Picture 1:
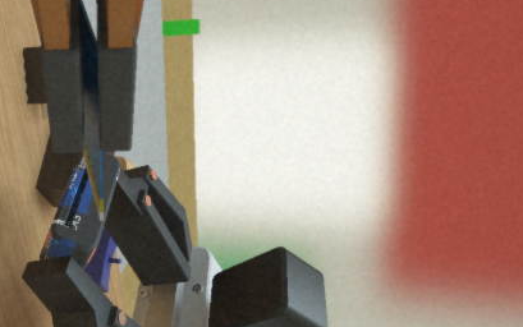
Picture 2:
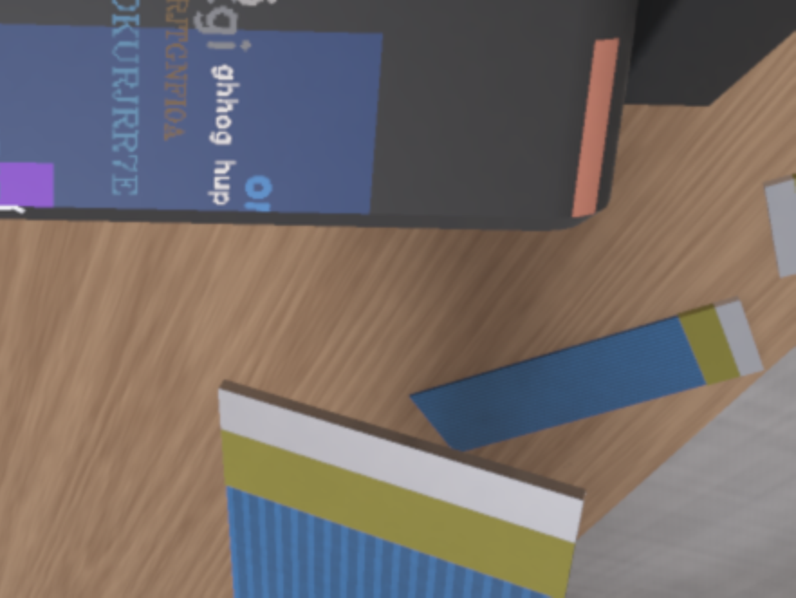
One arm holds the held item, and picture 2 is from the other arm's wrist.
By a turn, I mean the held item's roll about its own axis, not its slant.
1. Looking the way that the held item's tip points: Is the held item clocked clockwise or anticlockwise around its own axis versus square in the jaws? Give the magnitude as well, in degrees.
11° anticlockwise
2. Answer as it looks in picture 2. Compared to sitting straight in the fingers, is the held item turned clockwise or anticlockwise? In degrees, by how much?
11° clockwise
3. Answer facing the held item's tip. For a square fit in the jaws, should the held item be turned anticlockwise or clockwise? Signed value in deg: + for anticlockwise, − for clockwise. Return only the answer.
11
